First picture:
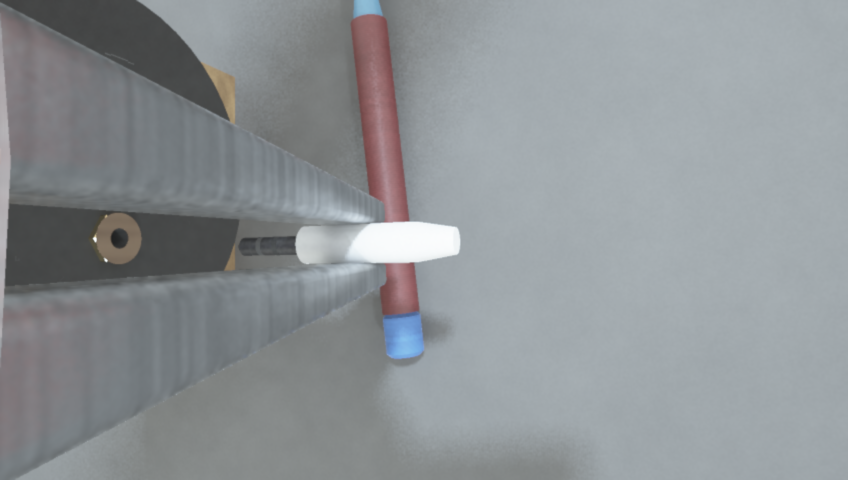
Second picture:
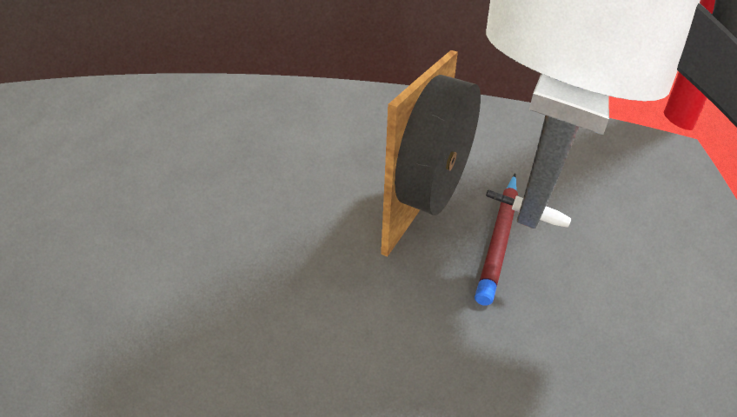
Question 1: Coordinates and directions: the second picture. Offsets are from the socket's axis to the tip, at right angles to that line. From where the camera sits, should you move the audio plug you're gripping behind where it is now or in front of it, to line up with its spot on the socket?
In front

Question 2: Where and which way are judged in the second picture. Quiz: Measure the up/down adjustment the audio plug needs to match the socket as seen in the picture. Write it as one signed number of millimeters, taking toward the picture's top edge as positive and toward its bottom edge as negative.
+9 mm
